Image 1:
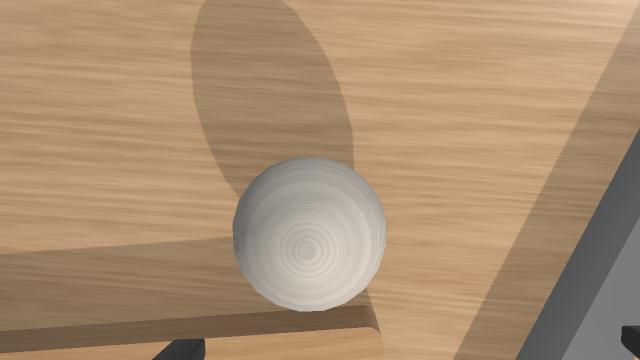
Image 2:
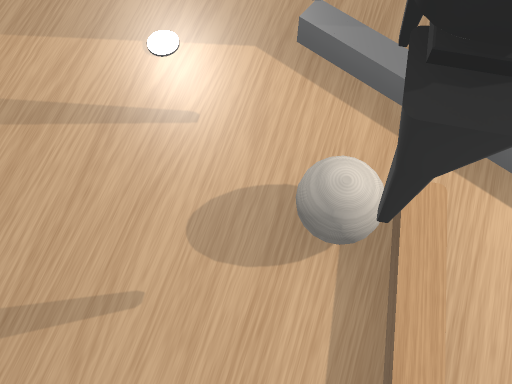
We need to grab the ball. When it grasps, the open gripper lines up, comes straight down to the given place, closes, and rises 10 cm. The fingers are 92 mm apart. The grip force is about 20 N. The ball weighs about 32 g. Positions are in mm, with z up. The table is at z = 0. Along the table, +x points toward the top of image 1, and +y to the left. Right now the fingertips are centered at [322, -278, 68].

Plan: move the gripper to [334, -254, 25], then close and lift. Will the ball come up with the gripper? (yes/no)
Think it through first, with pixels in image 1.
Open fingertips: [158, 246] and [461, 237]
Their height above the table: 25 mm
Way in: clear.
The fingers overlap it by 22 mm from their tips.
Width at the pads: 46 mm
Once gripped, the pads press on it about 10° from head-on.
Weight: about 32 g
Center of mass: [309, 232], 3 mm horizontally from the middle of where it's gripped
The pads can hold that.
Answer: yes
